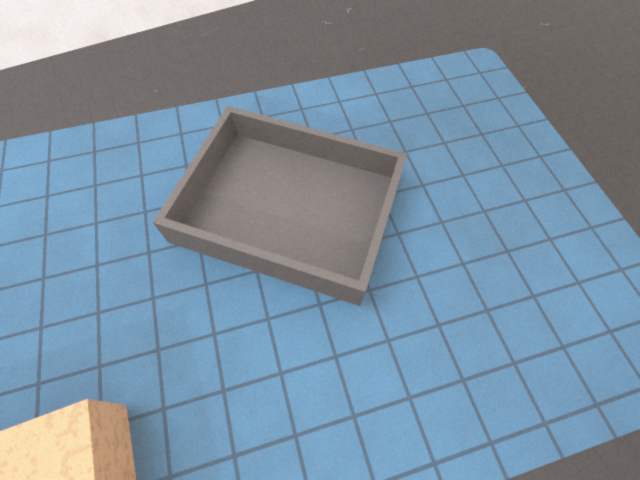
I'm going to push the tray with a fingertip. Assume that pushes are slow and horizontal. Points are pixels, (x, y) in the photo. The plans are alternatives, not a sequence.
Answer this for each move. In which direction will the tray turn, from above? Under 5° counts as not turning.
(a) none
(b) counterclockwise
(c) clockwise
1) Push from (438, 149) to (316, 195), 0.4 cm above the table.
c
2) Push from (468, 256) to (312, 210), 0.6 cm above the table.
a
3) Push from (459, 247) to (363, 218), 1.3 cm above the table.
a
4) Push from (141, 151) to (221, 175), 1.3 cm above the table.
a
